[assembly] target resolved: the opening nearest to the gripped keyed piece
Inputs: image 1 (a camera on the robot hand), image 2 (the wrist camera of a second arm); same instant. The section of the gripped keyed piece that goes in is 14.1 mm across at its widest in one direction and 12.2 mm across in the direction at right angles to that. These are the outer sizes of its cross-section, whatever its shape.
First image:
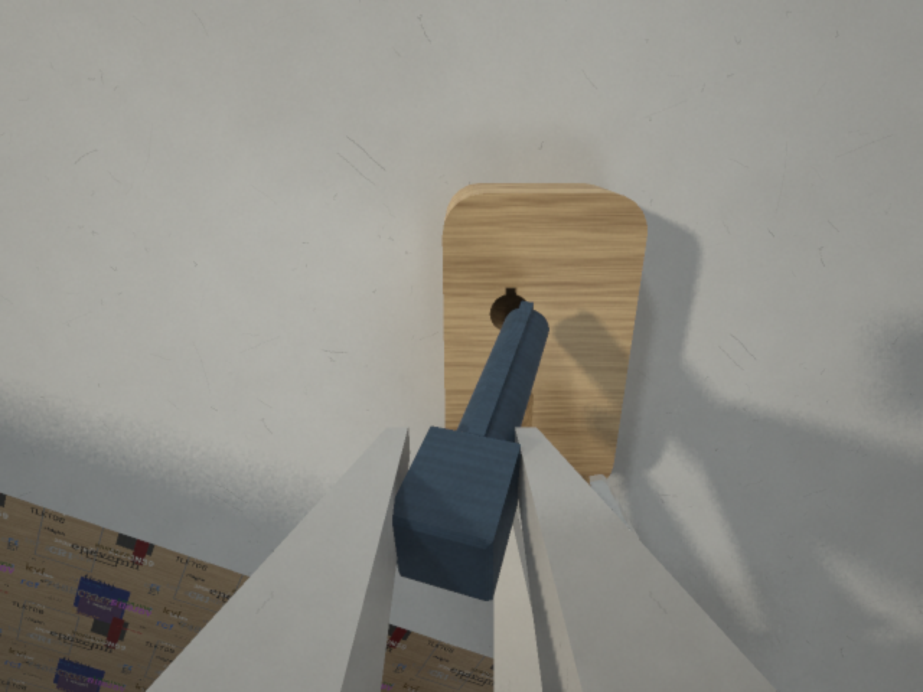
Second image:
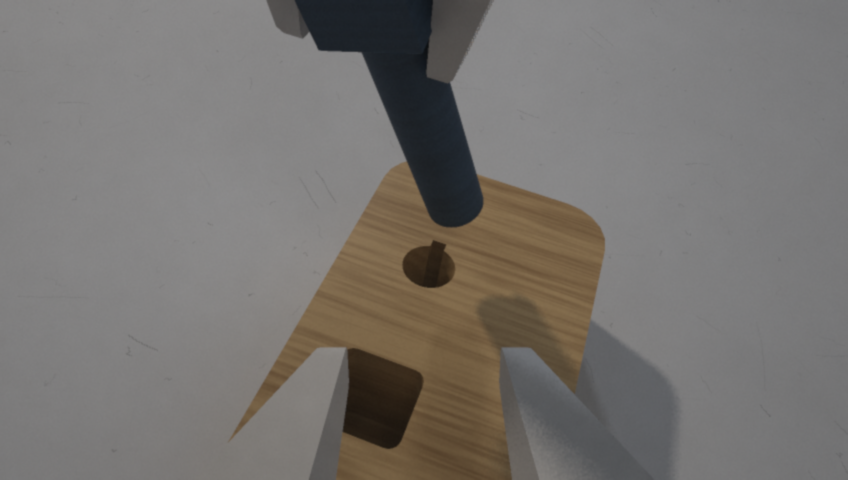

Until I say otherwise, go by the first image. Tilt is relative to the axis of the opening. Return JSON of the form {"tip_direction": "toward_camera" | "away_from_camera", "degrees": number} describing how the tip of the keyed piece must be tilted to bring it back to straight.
{"tip_direction": "away_from_camera", "degrees": 7}

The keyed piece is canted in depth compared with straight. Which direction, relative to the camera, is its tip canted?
Toward the camera

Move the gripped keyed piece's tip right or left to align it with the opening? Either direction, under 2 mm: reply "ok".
Left

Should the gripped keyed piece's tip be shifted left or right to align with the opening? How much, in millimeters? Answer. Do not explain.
Left, 3.3 mm

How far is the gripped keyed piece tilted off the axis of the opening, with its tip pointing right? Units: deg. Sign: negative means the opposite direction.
21

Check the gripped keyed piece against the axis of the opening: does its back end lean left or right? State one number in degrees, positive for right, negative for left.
-21

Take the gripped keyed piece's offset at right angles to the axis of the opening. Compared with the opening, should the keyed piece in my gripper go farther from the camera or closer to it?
It should go farther from the camera.
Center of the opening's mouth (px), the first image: x=510, y=313
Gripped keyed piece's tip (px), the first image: x=526, y=327
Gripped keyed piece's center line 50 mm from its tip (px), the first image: x=474, y=469
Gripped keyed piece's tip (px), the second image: x=455, y=204
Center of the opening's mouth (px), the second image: x=428, y=266
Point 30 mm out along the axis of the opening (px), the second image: x=447, y=172
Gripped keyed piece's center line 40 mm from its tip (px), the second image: x=404, y=59
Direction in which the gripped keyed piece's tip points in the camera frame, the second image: [0.25, 0.55, 0.80]
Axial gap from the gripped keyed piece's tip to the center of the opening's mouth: 19.5 mm
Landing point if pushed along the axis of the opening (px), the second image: x=442, y=261
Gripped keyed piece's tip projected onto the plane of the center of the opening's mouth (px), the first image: x=518, y=304

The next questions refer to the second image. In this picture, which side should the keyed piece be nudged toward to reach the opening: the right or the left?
It should be nudged toward the left.

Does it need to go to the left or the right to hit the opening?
left
